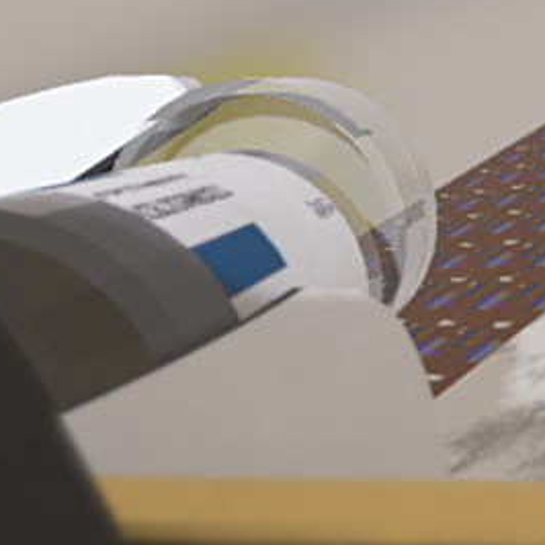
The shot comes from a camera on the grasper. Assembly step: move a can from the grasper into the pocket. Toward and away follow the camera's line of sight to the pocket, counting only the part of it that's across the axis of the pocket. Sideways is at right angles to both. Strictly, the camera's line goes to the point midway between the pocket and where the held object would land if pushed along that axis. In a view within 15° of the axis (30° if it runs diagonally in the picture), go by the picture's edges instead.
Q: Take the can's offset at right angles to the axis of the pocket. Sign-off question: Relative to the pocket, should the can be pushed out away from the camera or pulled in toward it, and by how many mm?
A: Out away from the camera, 6.3 mm

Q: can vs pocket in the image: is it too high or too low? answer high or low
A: low

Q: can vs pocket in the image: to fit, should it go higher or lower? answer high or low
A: high

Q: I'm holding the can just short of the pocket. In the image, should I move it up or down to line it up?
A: up

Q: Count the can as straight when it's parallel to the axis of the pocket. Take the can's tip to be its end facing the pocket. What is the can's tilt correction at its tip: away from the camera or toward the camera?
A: The tip needs 2° toward the camera.
